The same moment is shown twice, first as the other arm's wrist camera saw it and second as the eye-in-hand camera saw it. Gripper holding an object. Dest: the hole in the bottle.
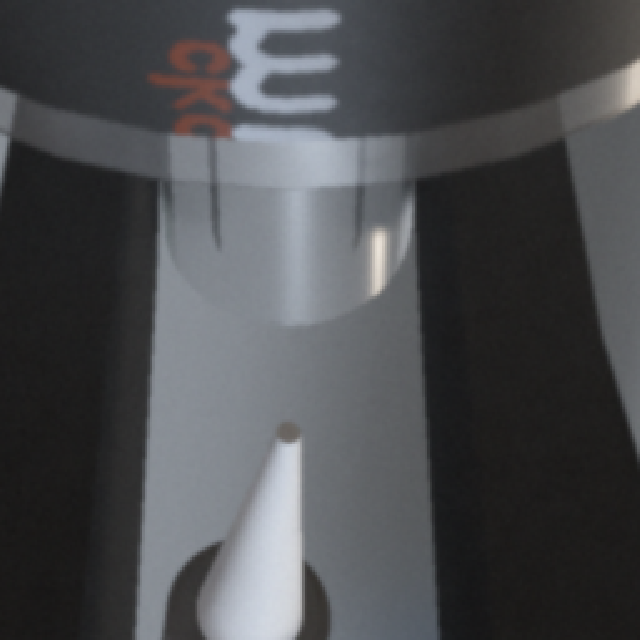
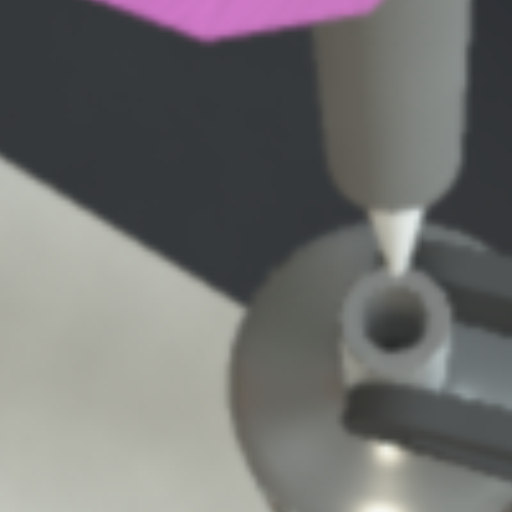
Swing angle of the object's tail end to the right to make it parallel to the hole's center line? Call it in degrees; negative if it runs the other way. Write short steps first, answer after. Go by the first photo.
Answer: Leading end at x=288, y=432
30 mm back along its center line: x=248, y=614
If it were straight, that would be at x=288, y=627
The difference has a component of 39.6 px to the left
At about 13.59 px/mm, that's 39.6 / 13.59 = 2.9 mm
Its tail end leans asin(2.9 / 30) = 6° that way, so its leading end points to the right
Answer: 6

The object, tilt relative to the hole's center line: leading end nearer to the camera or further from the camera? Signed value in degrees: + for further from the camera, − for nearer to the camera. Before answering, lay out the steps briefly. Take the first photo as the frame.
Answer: Leading end at x=288, y=432
30 mm back along its center line: x=248, y=614
If it were straight, that would be at x=288, y=627
The difference has a component of 12.0 px further from the camera
At about 12.95 px/mm, that's 12.0 / 12.95 = 0.9 mm
Its tail end leans asin(0.9 / 30) = 2° that way, so its leading end points nearer to the camera
Answer: -2

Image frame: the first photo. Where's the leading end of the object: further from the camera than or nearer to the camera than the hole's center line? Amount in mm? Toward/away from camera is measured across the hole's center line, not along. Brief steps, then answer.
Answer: The first photo: leading end at x=288, y=432, hole at x=287, y=222
The second photo: leading end at x=397, y=268, hole at x=394, y=318
Let g be the gap along the axis, d the offset away from the first photo's camera, and s the offset to the right in the first photo
s ≈ 0.1 mm
In the first photo it looks 13.2 mm out along the axis: 0.55 g - 0.84 d = 13.2
In the second photo it looks 0.3 mm across the axis (right is positive): -0.98 d - 0.21 s = 0.3
Solving: g = 23.5 mm, d = -0.3 mm
Answer: nearer, 0.3 mm
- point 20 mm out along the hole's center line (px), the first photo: x=287, y=400
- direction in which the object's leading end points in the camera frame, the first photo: [0.10, -0.59, -0.80]
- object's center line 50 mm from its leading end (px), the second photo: x=391, y=49
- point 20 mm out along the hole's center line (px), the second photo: x=394, y=276
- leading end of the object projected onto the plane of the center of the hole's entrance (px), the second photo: x=397, y=320
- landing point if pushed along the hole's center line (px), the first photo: x=288, y=227
